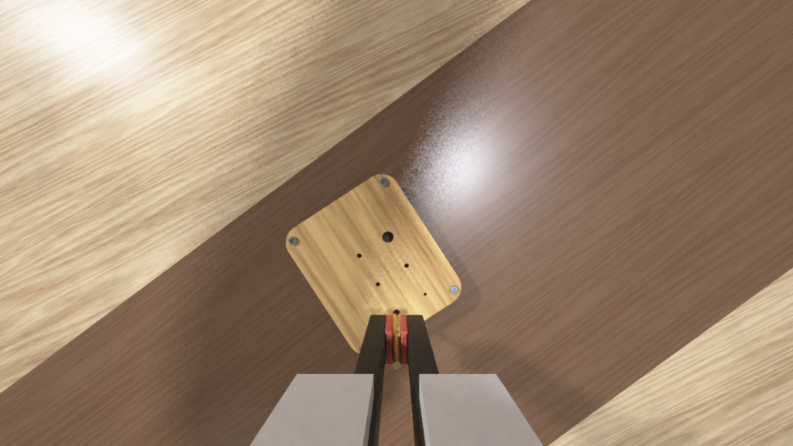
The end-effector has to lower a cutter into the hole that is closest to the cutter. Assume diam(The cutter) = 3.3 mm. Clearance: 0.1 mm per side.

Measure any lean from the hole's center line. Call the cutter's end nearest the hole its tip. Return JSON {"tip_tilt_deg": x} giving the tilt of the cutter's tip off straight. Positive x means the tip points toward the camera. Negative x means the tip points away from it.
{"tip_tilt_deg": 2}
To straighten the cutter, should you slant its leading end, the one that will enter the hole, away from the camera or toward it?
away
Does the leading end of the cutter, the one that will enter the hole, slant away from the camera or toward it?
toward
